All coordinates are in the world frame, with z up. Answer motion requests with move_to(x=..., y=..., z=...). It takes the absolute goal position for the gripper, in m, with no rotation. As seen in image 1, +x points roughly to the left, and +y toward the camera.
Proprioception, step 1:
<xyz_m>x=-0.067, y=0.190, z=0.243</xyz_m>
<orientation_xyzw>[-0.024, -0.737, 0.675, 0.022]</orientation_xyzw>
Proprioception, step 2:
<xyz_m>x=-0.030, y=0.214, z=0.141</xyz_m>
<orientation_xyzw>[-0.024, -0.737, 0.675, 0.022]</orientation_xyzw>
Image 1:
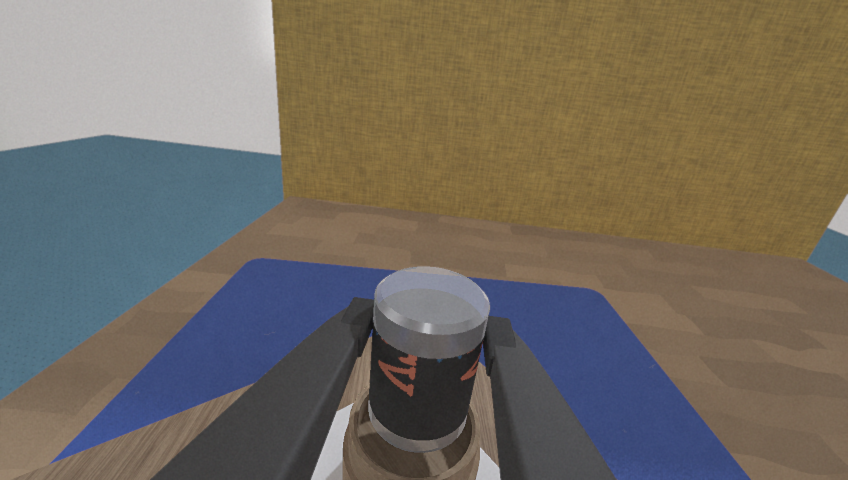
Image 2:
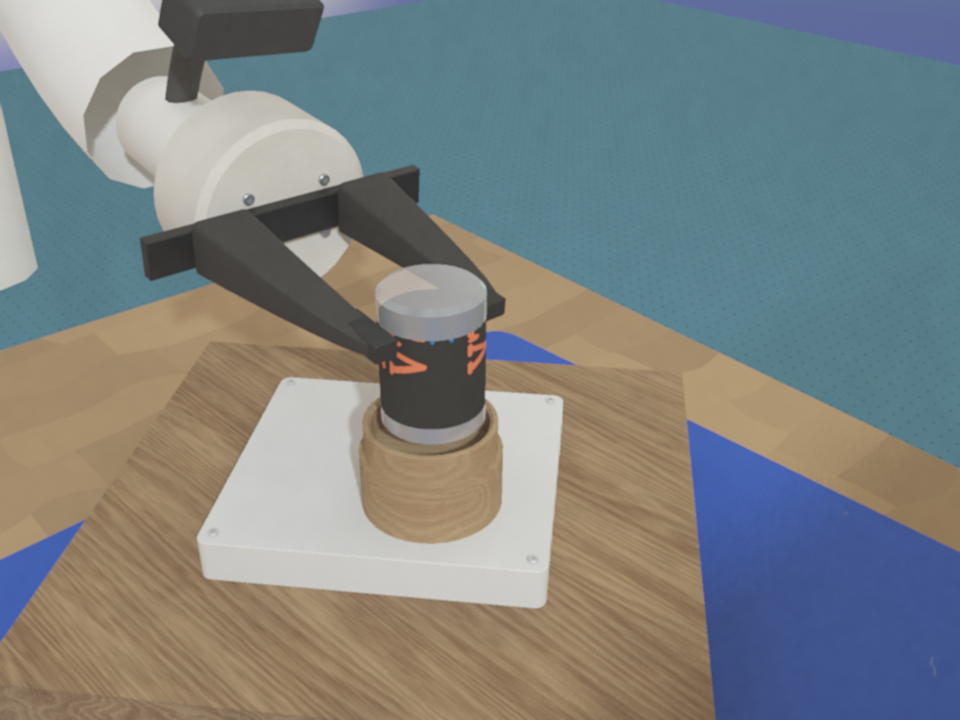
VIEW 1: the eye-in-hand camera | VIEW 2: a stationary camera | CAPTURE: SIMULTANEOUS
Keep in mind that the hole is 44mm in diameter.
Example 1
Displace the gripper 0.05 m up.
move_to(x=-0.030, y=0.214, z=0.191)
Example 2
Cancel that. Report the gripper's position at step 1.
x=-0.067, y=0.190, z=0.243
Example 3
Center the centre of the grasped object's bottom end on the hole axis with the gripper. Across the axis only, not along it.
move_to(x=-0.029, y=0.216, z=0.141)
